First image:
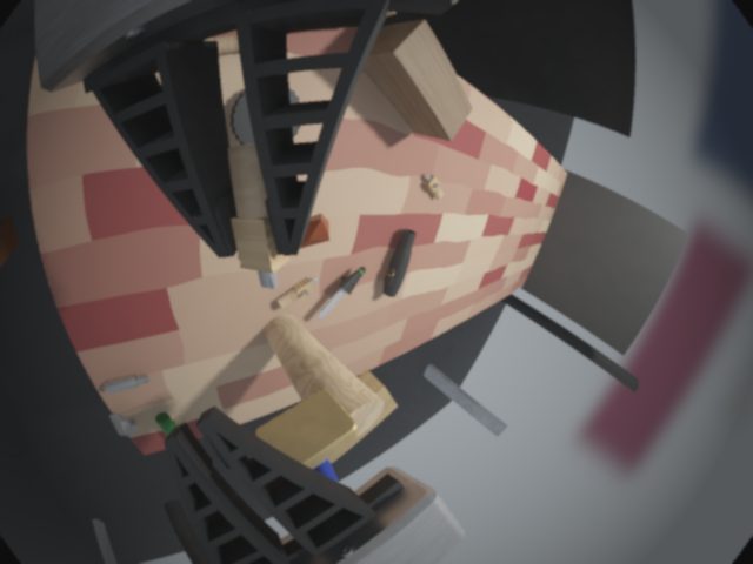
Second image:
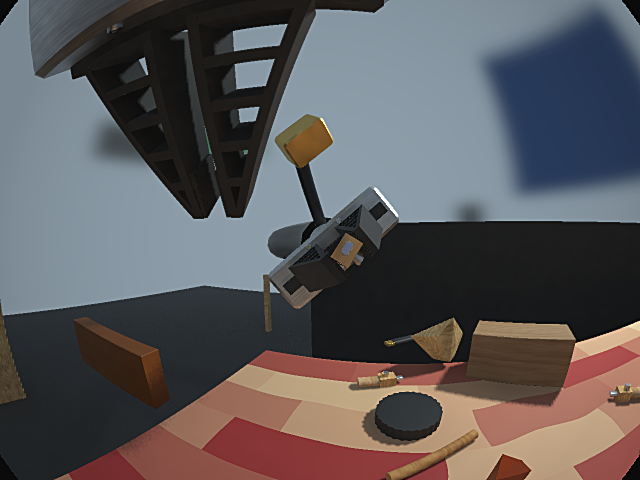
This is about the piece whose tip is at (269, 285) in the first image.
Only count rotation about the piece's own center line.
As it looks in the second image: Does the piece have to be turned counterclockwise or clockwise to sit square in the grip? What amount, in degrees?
Clockwise, 16.6°
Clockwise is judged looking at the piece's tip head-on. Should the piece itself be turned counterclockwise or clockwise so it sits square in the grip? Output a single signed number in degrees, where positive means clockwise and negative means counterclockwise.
16.6
